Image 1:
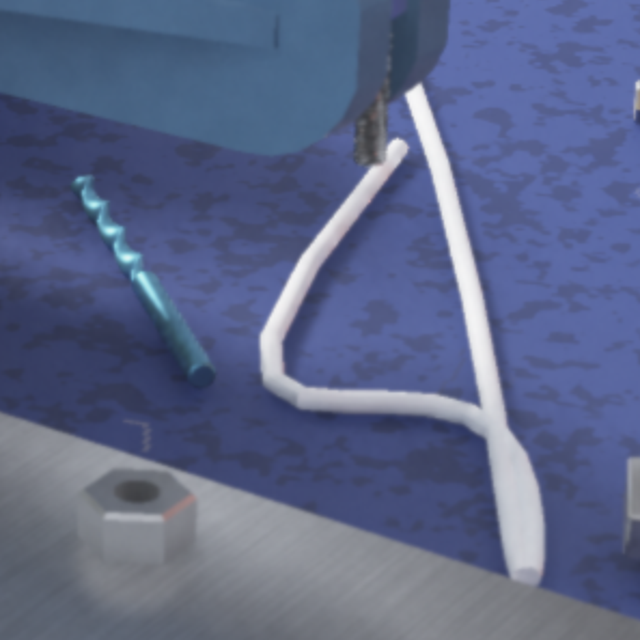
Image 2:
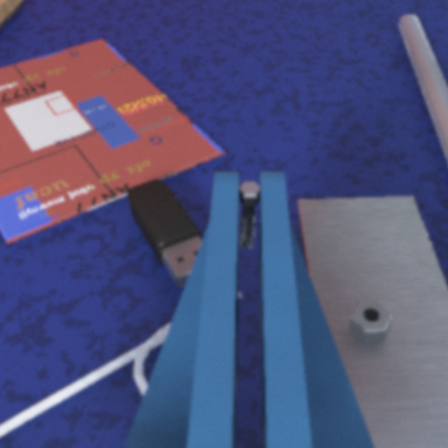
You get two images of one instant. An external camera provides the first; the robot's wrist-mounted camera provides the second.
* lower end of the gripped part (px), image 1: (370, 160)
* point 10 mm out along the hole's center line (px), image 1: (139, 384)

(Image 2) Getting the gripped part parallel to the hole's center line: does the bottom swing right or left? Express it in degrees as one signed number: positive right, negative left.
+2.5

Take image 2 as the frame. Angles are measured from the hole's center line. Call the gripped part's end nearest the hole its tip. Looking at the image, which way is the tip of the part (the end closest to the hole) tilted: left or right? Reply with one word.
left
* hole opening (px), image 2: (371, 315)
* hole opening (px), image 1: (137, 491)
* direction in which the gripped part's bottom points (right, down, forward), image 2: [-0.04, 0.86, 0.51]

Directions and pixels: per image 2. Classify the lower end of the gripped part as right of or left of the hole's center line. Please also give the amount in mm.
left, 30 mm

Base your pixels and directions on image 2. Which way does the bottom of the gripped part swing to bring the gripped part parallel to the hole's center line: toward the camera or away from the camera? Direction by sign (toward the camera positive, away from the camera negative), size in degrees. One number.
-0.3
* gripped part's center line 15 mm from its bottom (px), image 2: (249, 194)
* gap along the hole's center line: 21 mm
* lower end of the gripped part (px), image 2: (246, 244)
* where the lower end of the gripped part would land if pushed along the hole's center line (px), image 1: (357, 375)
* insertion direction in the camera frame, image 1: [-0.02, 0.85, 0.53]
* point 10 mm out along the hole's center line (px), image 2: (375, 286)
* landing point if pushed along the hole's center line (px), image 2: (246, 306)
